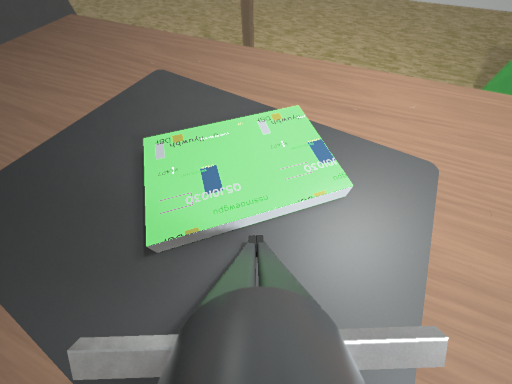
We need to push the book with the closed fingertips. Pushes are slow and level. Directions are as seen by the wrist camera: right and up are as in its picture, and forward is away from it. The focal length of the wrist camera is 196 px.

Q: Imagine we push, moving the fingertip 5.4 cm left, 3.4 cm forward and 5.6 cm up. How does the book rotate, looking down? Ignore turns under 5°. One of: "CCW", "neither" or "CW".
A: CW
